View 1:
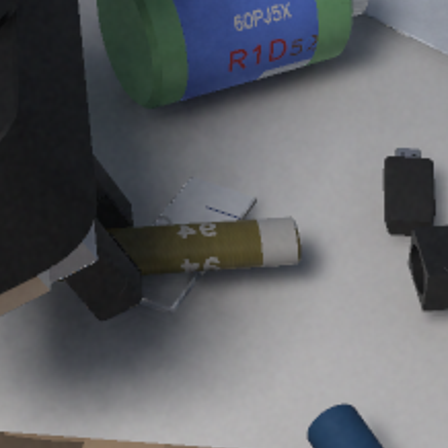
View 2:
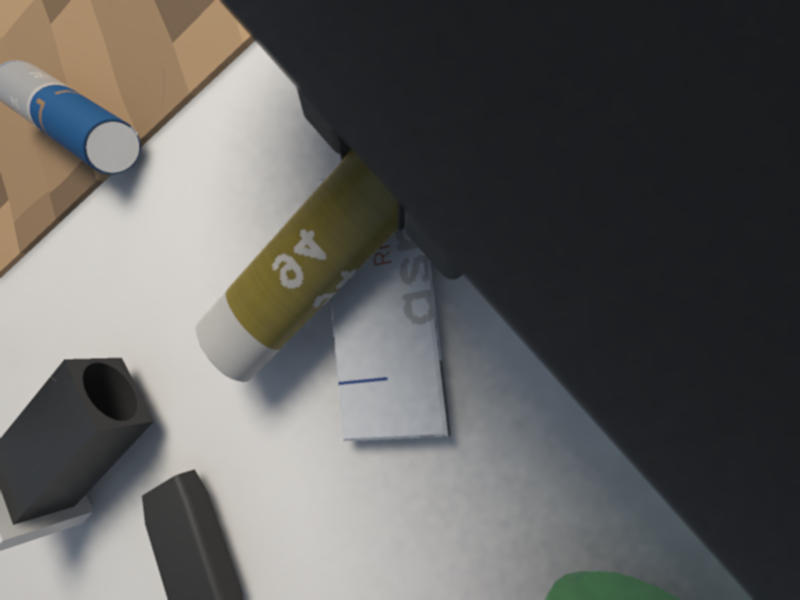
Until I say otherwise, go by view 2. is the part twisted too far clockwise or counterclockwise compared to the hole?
counterclockwise

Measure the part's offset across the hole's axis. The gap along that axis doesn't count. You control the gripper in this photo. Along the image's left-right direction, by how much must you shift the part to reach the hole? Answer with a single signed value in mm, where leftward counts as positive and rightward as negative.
+11.9 mm

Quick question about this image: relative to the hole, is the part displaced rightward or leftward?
It's displaced rightward.

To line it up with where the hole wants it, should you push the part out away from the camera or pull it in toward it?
Push out

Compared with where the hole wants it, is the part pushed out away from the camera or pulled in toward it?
Pulled in

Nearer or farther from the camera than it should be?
nearer
